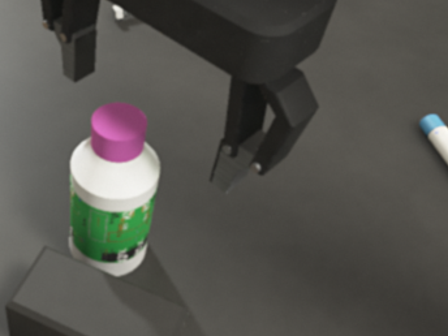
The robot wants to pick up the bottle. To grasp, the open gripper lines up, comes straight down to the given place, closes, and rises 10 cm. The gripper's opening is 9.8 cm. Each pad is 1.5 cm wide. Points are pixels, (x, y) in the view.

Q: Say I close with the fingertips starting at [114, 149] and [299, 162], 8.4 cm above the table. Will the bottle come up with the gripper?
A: No
